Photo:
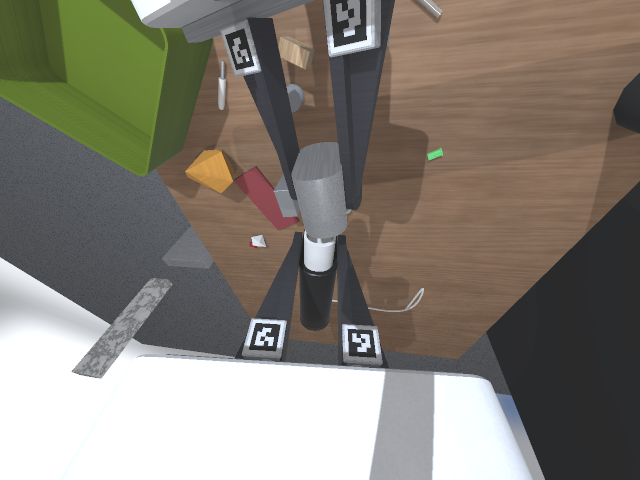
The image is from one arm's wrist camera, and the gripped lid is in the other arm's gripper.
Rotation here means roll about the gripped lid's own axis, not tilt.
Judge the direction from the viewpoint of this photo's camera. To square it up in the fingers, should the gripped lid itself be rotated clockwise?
yes
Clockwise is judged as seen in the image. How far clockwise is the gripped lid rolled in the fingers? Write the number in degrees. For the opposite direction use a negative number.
-28
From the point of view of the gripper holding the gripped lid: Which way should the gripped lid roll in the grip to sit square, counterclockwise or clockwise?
clockwise
